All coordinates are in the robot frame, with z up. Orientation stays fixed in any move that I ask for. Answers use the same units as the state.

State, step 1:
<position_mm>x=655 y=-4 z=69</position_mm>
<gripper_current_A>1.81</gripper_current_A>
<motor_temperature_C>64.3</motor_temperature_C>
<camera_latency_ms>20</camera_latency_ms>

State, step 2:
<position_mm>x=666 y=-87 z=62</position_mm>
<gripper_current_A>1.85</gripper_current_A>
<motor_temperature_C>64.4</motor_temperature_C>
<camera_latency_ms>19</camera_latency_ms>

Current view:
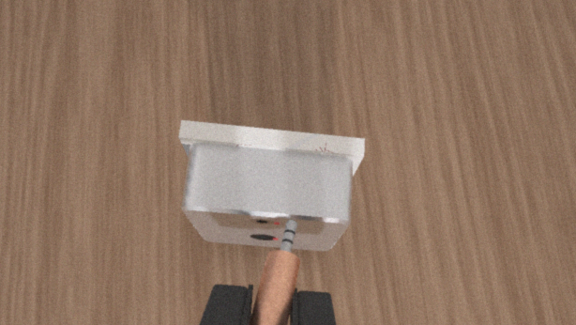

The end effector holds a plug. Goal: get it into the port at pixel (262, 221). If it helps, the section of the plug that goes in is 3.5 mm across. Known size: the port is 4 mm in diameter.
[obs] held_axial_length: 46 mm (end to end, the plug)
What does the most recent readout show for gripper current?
1.85 A

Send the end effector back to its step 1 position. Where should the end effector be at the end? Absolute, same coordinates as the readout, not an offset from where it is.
x=655 y=-4 z=69
